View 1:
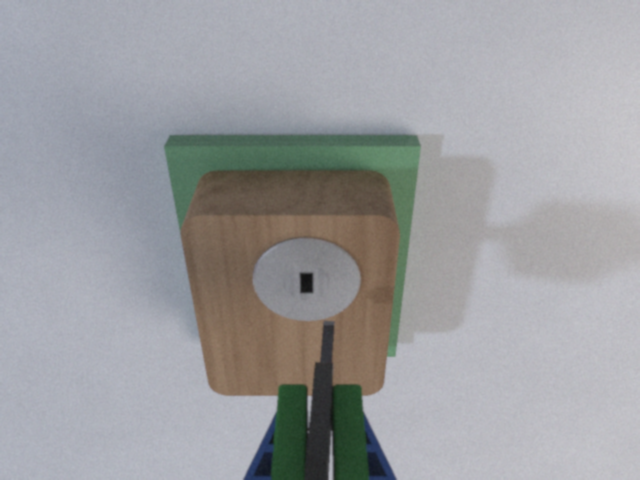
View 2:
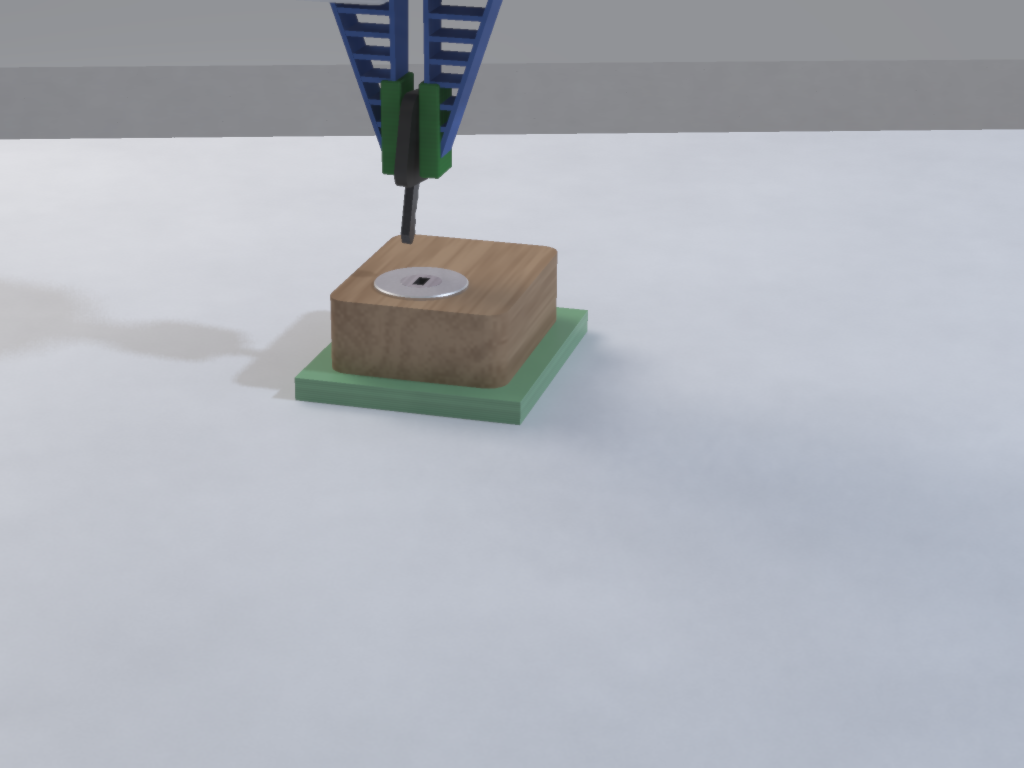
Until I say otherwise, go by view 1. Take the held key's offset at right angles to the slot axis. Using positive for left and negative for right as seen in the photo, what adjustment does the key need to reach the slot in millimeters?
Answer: +5.7 mm

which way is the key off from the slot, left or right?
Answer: right

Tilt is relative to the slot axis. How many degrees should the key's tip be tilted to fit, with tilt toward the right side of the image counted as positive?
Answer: -4°

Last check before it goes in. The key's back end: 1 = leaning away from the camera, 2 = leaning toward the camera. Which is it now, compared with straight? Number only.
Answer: 1

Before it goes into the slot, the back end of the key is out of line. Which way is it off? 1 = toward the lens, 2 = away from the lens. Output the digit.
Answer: 2

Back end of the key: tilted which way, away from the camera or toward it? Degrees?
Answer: Away from the camera, 7°

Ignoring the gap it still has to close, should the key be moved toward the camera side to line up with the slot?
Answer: Yes

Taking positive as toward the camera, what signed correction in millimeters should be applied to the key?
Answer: +4.6 mm
